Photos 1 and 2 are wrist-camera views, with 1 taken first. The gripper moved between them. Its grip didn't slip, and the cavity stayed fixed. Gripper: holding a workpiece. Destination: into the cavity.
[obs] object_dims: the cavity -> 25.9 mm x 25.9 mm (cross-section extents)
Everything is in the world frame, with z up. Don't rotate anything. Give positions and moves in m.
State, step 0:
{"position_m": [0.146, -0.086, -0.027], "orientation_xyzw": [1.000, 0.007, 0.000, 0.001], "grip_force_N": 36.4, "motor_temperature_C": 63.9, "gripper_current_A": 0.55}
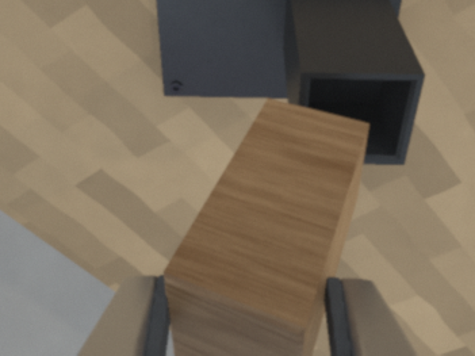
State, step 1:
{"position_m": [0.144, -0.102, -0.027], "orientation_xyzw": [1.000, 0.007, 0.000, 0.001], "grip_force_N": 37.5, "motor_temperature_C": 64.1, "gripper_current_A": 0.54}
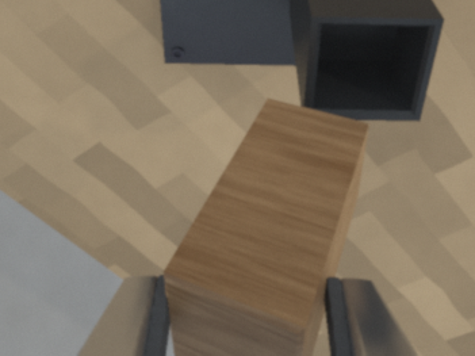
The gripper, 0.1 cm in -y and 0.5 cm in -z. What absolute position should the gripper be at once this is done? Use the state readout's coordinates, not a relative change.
[0.144, -0.103, -0.032]
